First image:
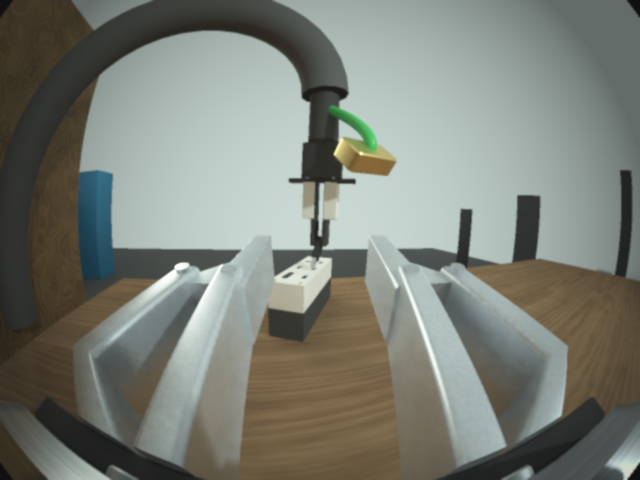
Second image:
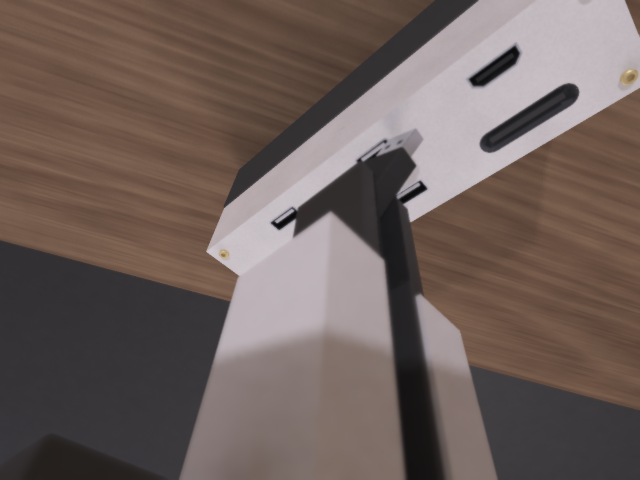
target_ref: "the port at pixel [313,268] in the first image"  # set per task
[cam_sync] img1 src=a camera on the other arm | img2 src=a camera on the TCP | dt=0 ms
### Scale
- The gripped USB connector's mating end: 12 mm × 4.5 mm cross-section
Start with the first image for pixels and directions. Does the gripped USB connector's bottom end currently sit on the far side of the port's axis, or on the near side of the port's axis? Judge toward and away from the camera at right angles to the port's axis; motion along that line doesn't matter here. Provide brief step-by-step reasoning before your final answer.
The first image: tip at (311, 267), port at (313, 268)
The second image: tip at (406, 139), port at (374, 155)
Let g be the gap along the axis, d the offset away from the first image's camera, and s the offset to the right in the first image
s ≈ -2.7 mm
In the first image it looks 1.8 mm out along the axis: 0.97 g + 0.23 d = 1.8
In the second image it looks 10.0 mm across the axis (right is positive): -0.66 d - 0.75 s = 10.0
Solving: g = 4.7 mm, d = -12.1 mm
Answer: Near side
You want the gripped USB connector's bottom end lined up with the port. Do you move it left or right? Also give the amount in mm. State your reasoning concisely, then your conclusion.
Tip at (311, 267), port at (313, 268)
Gap along the axis ≈ 4.7 mm
Pushed straight in, it lands at (311, 271)
Its miss has a component of 2.0 px left
Scale that way ≈ 0.77 px/mm
Offset = 2.0 / 0.77 = 2.6 mm
Answer: 2.6 mm right
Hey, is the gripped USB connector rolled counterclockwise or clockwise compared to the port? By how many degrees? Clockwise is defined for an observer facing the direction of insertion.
1° counterclockwise
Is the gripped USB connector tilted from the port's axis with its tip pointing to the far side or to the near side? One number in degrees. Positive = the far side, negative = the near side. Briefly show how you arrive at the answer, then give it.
If it were straight, the gripped USB connector would be seen about 77° from end-on
It's seen about 106° from end-on
Its rear end leans 106 - 77 = 29° to the far side, so its tip points to the near side
Answer: -29
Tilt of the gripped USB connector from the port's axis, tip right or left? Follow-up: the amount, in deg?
15° left
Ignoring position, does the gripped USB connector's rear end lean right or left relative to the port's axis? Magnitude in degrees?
15° right
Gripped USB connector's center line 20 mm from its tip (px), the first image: (316, 253)
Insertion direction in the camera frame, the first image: [-0.04, 0.99, 0.11]
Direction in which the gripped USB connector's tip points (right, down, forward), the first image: [-0.29, 0.88, -0.39]
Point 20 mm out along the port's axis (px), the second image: (376, 187)
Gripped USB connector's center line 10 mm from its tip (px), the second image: (391, 159)
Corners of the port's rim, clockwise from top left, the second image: (355, 160), (385, 139), (394, 149), (364, 170)
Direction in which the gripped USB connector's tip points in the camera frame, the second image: [0.54, -0.72, 0.44]
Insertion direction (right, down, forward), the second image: [0.07, -0.65, 0.76]
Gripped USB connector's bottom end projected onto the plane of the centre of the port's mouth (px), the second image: (404, 132)
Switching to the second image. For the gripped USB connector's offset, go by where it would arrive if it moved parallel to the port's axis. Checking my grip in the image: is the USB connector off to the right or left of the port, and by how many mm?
Right, 10.5 mm
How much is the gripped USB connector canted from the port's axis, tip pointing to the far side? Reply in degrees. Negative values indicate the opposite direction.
-10
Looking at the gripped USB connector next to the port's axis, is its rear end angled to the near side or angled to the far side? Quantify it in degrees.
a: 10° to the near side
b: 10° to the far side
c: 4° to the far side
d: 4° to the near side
b
